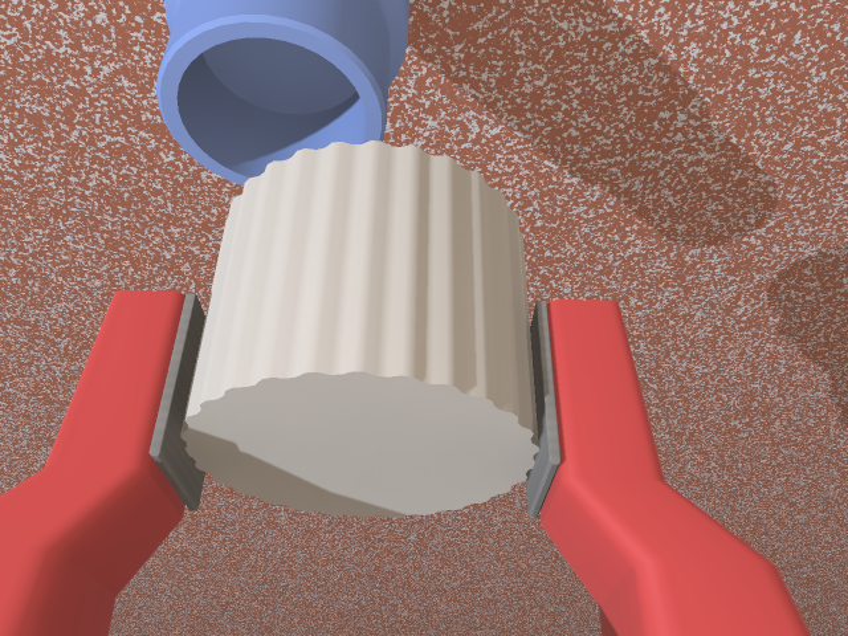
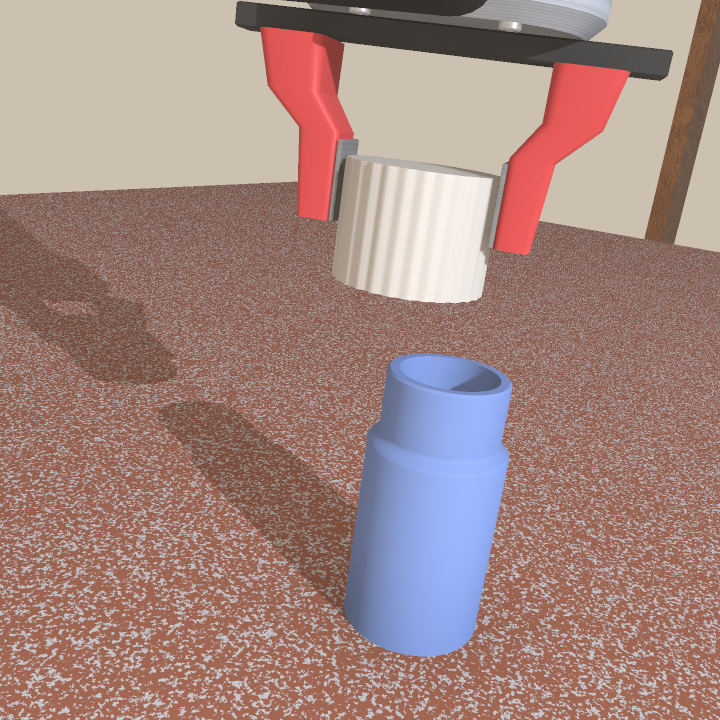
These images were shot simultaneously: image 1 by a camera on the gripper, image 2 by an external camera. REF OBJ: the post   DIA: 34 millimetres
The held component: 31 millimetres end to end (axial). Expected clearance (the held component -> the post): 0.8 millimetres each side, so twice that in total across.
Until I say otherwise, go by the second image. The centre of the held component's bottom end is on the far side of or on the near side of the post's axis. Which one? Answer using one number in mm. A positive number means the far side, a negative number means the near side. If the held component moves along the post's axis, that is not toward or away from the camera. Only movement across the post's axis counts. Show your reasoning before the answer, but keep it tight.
The second image: leading end at (406, 283), post at (450, 372)
The first image: leading end at (375, 250), post at (273, 118)
Let g be the gap along the axis, d the offset away from the second image's camera, and s the offset to the right in the second image
s ≈ -15.4 mm
In the second image it looks 22.2 mm out along the axis: 0.95 g + 0.31 d + 0.01 s = 22.2
In the first image it looks 14.6 mm out along the axis: 0.67 g + 0.68 d + 0.29 s = 14.6
Solving: g = 21.2 mm, d = 7.2 mm
So: +7.2
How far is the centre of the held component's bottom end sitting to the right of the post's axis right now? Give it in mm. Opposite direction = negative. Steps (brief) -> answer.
Leading end at (406, 283), post at (450, 372)
Gap along the axis ≈ 21.3 mm
Pushed straight on, it lands at (395, 356)
Its miss has a component of 56.0 px left
Scale that way ≈ 3.64 px/mm
Offset = 56.0 / 3.64 = 15.4 mm
So: -15.4
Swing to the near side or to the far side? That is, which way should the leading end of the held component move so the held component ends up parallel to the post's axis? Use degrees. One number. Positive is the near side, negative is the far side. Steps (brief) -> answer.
If it were straight, the held component would be seen about 78° from end-on
It's seen about 78° from end-on
Its rear end leans 78 - 78 = 0°
So: 0
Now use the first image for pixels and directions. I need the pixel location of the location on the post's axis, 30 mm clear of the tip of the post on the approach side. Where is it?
(245, 277)
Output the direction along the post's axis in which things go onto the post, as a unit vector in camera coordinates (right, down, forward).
[0.01, -0.83, 0.56]
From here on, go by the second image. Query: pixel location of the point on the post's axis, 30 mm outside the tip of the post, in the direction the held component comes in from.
(468, 264)
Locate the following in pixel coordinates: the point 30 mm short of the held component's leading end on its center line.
(424, 170)
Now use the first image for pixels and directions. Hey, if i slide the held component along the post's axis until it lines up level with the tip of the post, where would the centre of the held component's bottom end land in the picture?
(381, 144)
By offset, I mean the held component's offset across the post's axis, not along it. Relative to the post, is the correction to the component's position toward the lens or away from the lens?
Toward the lens
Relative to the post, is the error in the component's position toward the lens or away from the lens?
Away from the lens
